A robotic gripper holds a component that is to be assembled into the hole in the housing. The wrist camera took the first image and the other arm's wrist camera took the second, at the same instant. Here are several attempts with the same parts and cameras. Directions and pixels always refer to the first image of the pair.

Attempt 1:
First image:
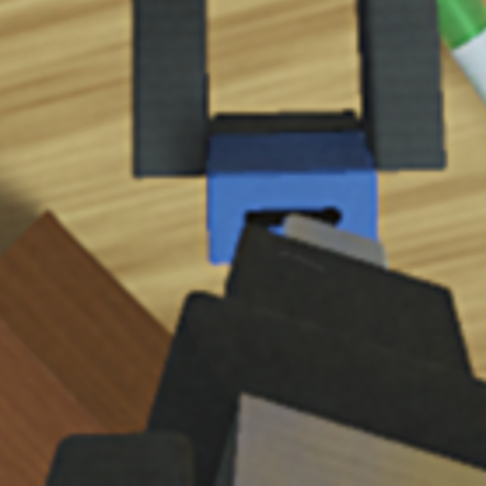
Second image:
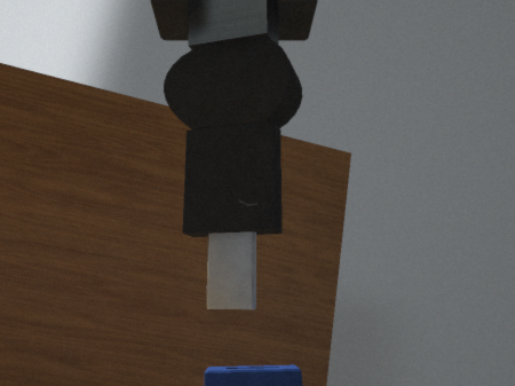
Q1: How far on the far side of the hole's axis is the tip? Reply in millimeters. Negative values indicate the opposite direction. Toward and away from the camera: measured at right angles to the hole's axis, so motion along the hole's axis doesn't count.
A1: -1.0
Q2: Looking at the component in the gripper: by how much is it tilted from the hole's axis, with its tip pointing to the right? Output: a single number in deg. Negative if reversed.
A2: 2

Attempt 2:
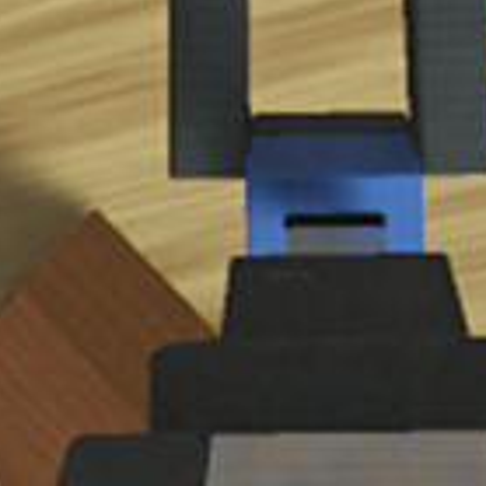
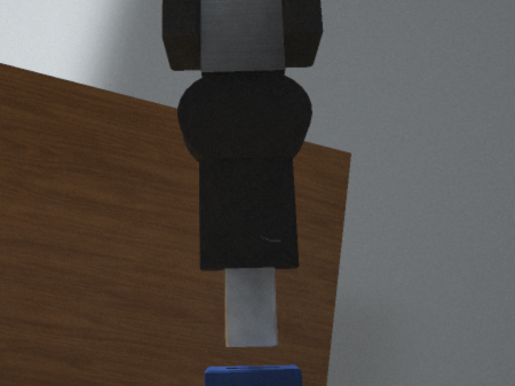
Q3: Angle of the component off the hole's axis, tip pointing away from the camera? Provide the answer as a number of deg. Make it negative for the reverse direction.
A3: 0
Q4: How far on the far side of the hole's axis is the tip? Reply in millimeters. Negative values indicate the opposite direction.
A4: 0.1
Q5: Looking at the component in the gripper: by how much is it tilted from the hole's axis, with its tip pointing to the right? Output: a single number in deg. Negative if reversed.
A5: 0

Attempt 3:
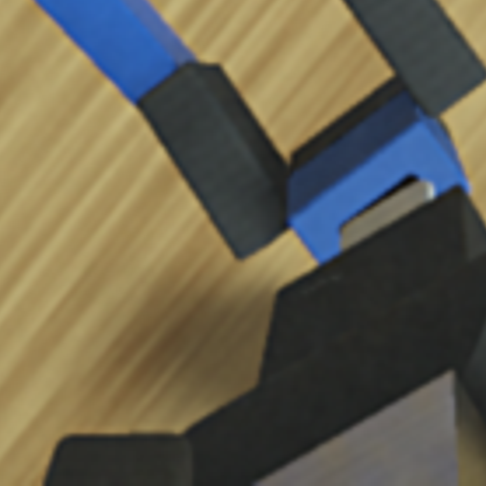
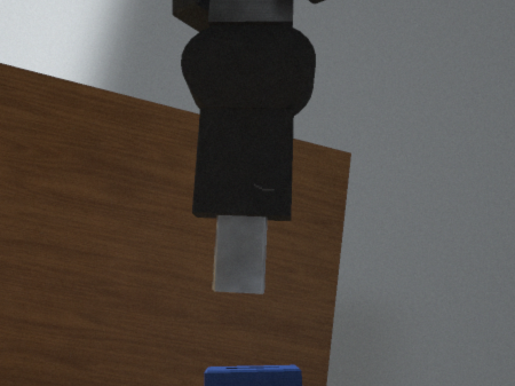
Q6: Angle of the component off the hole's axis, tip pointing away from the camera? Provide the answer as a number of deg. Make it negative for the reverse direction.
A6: -2
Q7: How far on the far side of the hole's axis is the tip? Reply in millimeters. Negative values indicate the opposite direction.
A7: -4.1
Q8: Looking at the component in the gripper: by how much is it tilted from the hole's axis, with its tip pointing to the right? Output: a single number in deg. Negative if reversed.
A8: 4
